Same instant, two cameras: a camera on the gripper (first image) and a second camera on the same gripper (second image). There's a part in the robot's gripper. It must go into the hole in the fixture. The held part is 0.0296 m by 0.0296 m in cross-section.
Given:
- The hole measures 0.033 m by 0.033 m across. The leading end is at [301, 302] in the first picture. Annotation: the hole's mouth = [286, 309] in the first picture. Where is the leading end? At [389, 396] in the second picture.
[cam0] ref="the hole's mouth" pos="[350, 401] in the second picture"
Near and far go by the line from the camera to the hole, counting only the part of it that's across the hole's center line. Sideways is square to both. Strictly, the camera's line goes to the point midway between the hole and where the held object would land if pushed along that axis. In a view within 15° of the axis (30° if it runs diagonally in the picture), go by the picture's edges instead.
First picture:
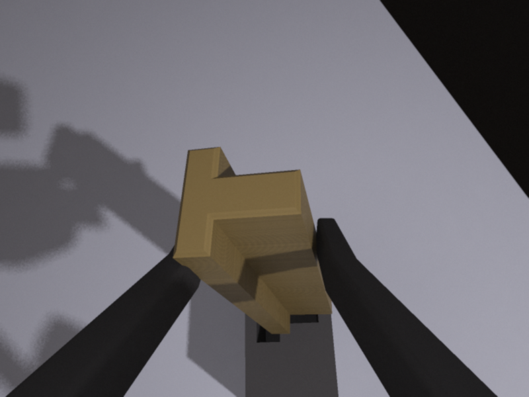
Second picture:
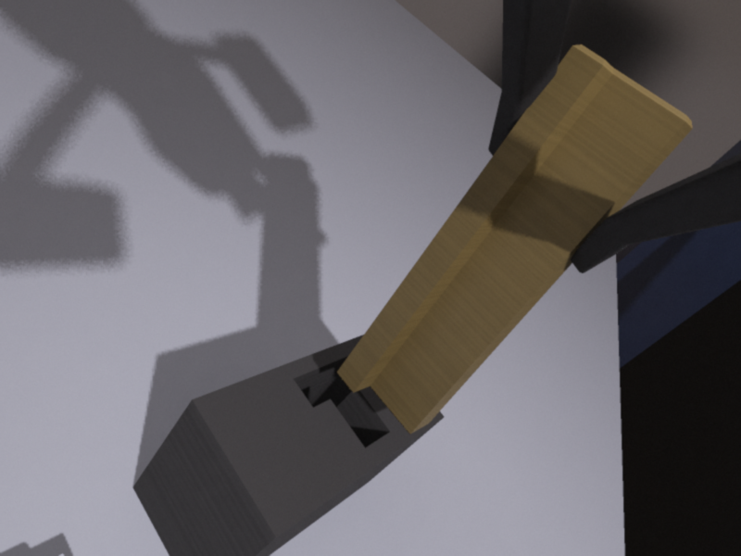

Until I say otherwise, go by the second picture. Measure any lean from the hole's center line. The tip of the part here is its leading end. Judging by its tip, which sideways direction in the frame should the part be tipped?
Left
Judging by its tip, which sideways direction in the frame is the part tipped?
Right
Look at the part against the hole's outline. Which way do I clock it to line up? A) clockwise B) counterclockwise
B
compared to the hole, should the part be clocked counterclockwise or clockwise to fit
counterclockwise
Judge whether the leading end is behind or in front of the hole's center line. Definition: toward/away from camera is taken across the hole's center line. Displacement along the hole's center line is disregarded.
in front
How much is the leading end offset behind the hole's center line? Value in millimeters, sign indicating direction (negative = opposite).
-1.4
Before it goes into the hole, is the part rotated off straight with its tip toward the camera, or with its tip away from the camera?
It's rotated with its tip toward the camera.
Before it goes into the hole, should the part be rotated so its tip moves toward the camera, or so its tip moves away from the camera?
It should be rotated so its tip moves away from the camera.
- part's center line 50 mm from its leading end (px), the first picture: [285, 274]
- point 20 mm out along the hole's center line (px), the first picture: [284, 302]
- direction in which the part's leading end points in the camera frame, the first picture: [0.21, 0.45, 0.87]
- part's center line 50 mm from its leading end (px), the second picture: [475, 290]
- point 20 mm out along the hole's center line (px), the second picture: [380, 370]
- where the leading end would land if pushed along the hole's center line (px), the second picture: [364, 420]
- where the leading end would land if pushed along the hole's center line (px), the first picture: [302, 307]
